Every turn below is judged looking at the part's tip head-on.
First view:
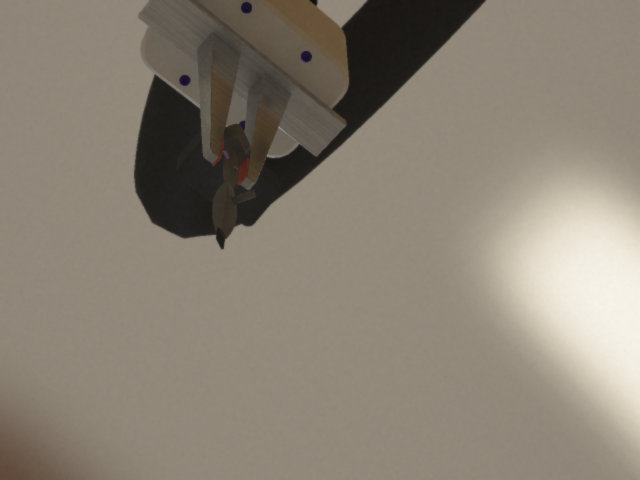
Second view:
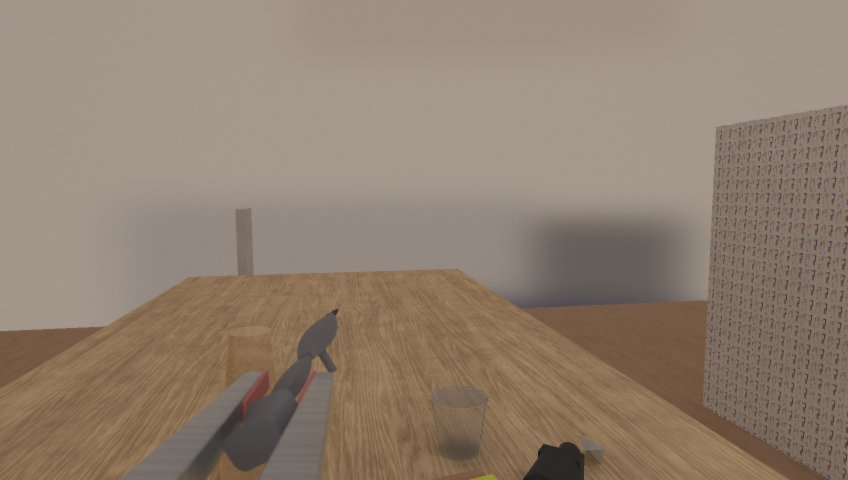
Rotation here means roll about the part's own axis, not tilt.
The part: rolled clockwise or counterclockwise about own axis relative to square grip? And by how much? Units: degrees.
clockwise, 28°
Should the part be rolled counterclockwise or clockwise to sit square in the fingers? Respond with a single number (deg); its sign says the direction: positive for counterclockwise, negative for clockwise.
28
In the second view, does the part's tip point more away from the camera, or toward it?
away
